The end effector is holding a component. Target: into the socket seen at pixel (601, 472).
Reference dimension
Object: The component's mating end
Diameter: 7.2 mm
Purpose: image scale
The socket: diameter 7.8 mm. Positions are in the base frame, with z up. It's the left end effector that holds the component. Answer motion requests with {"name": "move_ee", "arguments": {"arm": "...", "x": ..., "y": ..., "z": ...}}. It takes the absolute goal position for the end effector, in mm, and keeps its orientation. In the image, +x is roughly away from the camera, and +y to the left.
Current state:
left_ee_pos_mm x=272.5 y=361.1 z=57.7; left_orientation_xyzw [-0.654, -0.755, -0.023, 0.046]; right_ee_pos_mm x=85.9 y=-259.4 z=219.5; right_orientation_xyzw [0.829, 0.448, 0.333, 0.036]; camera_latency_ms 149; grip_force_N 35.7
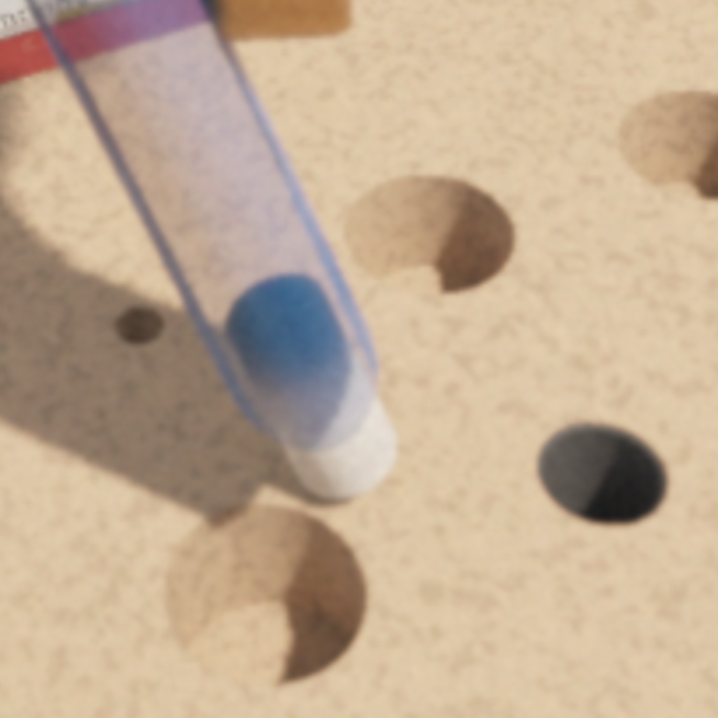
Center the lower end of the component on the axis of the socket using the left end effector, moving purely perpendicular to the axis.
{"name": "move_ee", "arguments": {"arm": "left", "x": 273.0, "y": 344.4, "z": 57.7}}
